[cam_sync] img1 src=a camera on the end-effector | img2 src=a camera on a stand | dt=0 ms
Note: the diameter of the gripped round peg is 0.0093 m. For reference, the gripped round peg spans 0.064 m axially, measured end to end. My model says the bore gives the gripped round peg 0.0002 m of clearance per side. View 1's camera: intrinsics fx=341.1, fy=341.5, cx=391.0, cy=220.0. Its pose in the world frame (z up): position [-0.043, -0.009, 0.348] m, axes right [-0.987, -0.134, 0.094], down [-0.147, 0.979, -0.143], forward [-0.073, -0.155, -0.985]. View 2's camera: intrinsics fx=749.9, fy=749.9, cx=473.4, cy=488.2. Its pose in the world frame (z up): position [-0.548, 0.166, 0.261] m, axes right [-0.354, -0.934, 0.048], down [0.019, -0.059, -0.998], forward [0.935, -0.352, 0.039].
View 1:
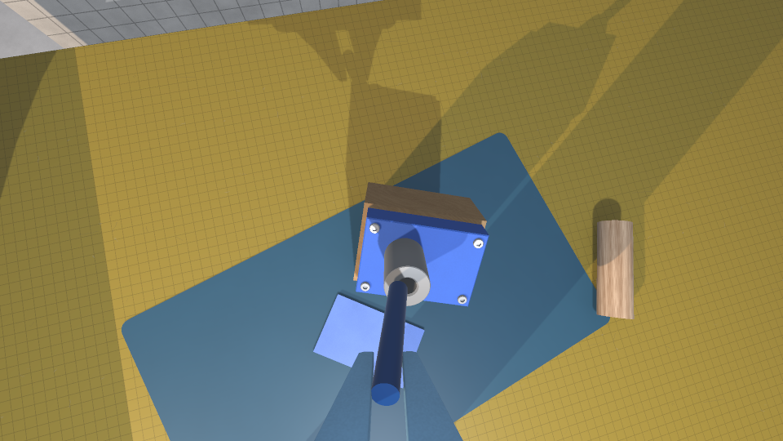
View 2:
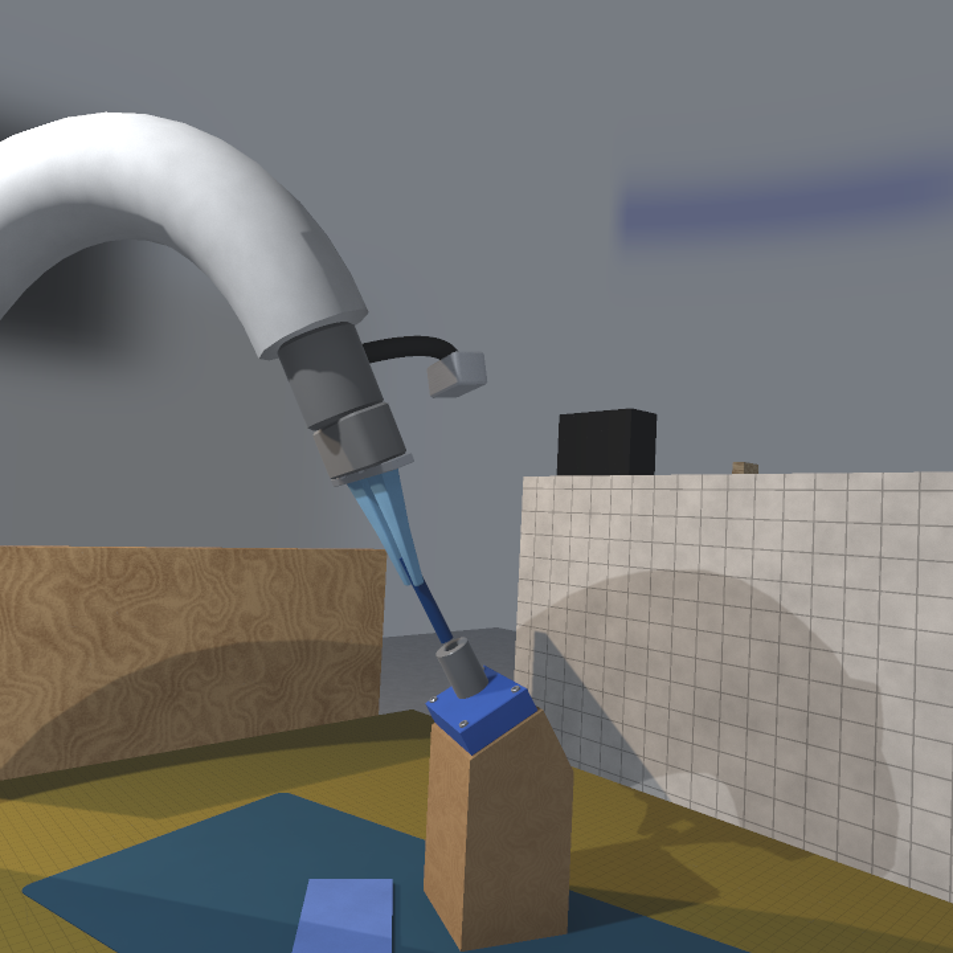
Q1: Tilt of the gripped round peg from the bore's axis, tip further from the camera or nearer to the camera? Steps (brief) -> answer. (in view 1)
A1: If it were straight, the gripped round peg would be seen about 33° from end-on
It's seen about 31° from end-on
Its tail end leans 33 - 31 = 2° nearer to the camera, so its tip points further from the camera
Answer: further

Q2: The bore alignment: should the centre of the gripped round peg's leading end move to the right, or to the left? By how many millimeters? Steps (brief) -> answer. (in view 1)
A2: Tip at (398, 289), bore at (407, 286)
Gap along the axis ≈ 3.8 mm
Pushed straight in, it lands at (397, 284)
Its miss has a component of 9.1 px to the left
Scale that way ≈ 1.98 px/mm
Offset = 9.1 / 1.98 = 4.6 mm
Answer: right, 4.6 mm
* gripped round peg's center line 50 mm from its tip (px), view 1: (389, 362)
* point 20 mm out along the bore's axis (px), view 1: (409, 311)
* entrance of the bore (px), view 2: (451, 646)
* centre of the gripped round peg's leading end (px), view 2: (447, 640)
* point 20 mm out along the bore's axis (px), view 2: (438, 620)
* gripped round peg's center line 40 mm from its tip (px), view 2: (420, 587)
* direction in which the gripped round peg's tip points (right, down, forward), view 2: [0.44, 0.89, 0.04]
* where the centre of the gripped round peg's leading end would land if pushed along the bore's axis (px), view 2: (449, 645)
